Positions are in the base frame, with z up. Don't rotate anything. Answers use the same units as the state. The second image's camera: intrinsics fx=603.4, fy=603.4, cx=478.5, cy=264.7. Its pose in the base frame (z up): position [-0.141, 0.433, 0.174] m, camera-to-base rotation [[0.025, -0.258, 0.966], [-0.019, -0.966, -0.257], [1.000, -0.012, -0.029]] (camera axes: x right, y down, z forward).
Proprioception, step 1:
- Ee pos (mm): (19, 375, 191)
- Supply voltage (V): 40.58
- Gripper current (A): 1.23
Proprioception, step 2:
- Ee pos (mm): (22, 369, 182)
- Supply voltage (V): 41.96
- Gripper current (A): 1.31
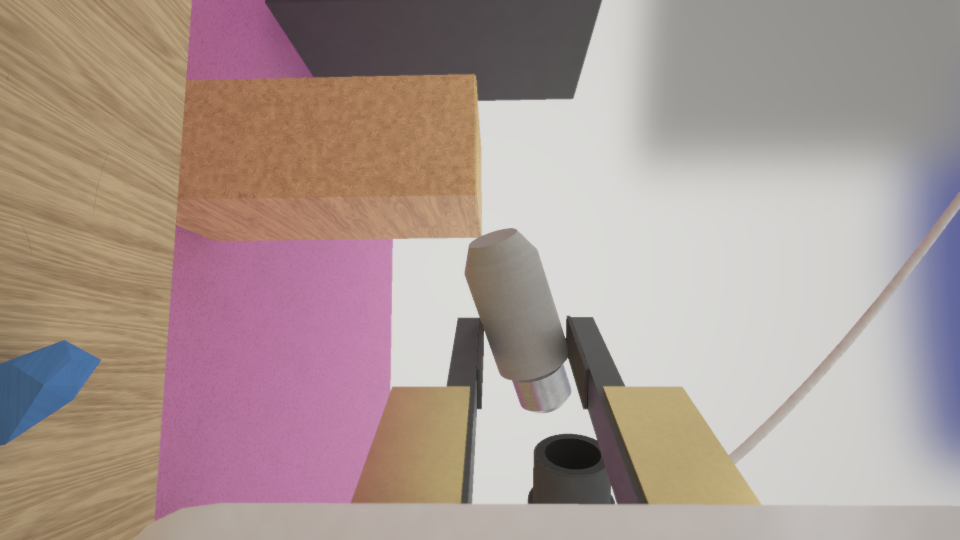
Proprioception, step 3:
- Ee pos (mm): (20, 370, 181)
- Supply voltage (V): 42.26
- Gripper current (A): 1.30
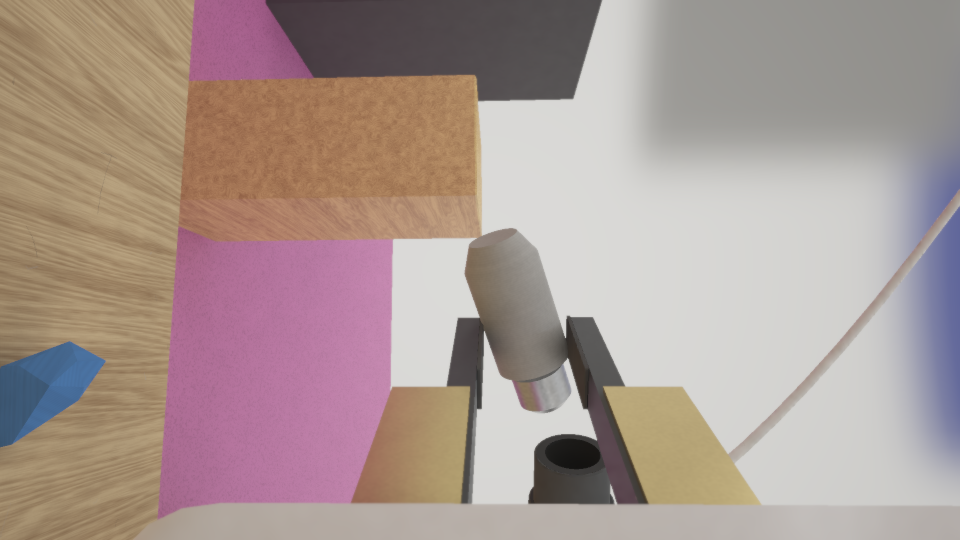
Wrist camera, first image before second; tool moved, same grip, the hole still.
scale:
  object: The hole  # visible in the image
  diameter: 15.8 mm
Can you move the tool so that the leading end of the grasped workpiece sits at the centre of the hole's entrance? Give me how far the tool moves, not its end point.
(-5, -14, 7)
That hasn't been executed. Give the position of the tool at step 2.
(22, 369, 182)
